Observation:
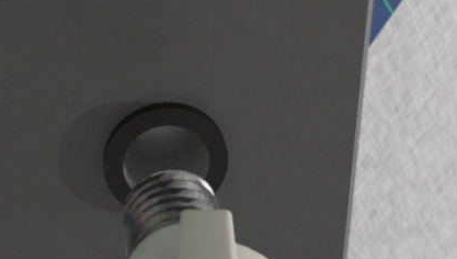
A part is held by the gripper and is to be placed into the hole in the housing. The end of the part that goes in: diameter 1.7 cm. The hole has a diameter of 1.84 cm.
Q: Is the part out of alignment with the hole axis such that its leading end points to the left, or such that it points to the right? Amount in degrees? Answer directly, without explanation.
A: left, 1°

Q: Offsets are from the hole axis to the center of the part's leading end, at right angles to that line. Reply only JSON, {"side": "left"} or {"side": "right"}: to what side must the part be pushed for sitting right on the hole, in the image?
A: {"side": "right"}

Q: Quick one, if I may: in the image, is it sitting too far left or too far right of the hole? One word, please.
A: left

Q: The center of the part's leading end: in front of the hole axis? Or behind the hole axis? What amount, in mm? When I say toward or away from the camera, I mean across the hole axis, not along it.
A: in front, 6.1 mm

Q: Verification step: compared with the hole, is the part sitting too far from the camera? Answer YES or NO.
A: NO
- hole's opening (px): (166, 164)
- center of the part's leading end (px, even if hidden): (169, 208)
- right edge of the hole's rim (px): (209, 157)
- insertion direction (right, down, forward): [-0.14, -0.34, 0.93]
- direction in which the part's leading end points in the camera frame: [-0.16, -0.32, 0.93]
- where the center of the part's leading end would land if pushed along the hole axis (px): (159, 140)
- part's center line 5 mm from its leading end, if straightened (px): (172, 225)
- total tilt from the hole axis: 2°
